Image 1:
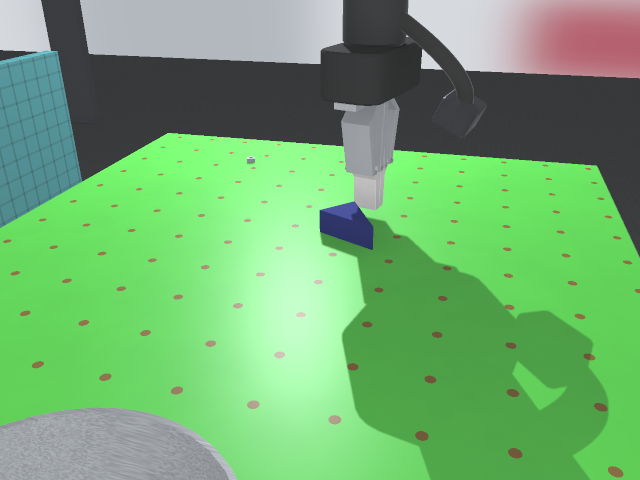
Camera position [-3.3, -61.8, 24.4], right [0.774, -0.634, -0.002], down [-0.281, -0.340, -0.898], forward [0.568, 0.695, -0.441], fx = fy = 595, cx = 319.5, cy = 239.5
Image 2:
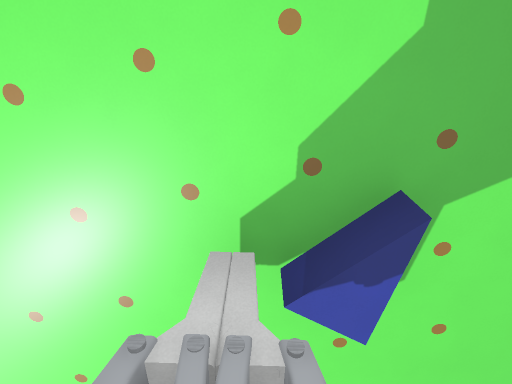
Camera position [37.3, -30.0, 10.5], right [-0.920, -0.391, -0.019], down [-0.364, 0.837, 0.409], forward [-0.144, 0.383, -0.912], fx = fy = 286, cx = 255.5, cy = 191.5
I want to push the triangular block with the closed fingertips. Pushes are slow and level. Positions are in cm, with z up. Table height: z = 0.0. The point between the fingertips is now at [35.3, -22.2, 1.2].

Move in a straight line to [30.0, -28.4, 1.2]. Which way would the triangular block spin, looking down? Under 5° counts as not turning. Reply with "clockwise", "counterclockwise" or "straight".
clockwise
